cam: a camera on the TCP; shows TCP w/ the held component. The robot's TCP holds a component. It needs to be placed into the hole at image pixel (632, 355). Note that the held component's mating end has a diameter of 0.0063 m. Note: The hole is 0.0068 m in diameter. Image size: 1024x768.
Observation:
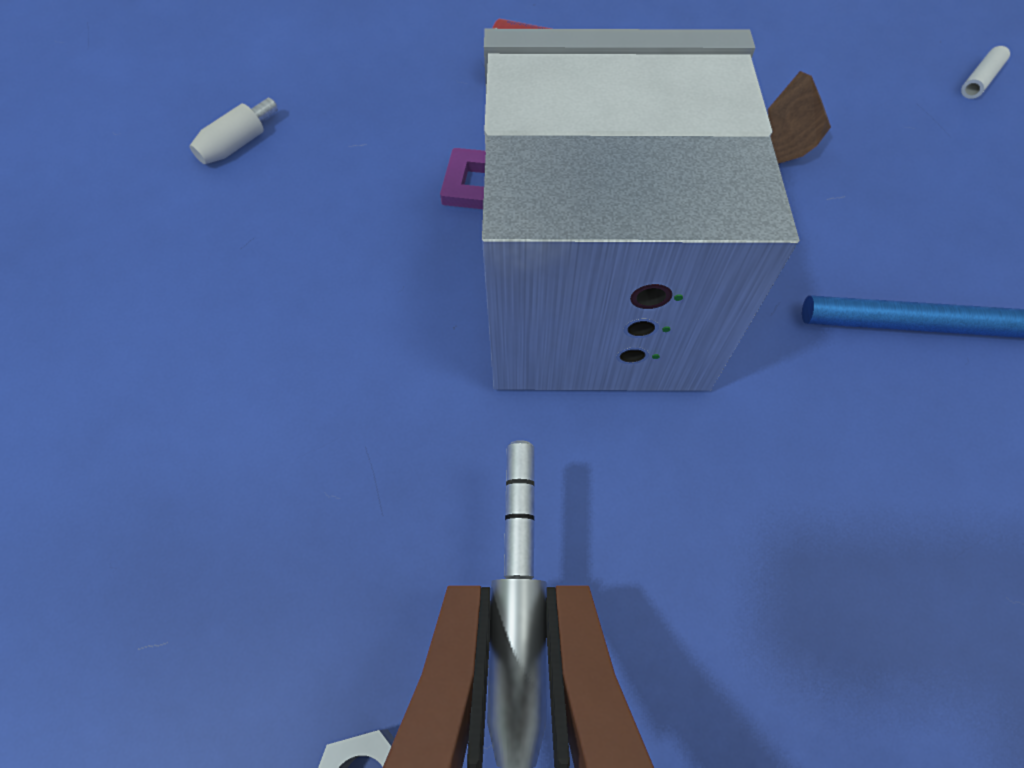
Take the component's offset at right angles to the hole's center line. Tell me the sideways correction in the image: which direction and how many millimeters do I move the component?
Right, 28.3 mm
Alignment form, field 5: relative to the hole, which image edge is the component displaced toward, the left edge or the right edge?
Left edge
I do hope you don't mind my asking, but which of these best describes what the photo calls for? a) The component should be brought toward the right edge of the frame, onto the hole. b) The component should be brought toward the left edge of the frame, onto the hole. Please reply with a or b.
a
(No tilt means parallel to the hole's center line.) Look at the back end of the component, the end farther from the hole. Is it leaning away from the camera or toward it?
Away
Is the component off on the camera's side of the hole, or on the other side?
the camera's side
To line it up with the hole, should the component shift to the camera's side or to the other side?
the other side
